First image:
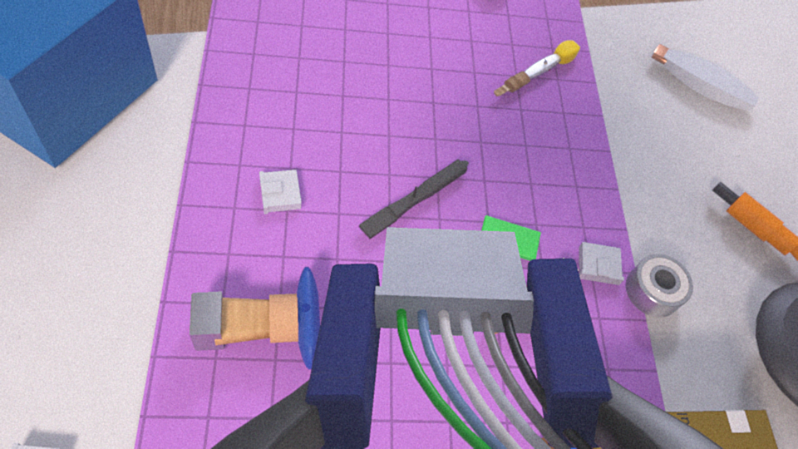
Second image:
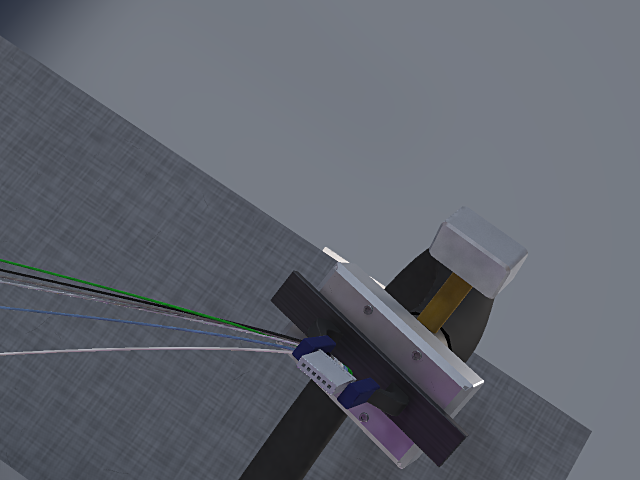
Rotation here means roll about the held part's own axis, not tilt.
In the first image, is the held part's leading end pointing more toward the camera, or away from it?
Away
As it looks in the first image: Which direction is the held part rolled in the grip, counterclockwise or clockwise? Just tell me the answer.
Clockwise
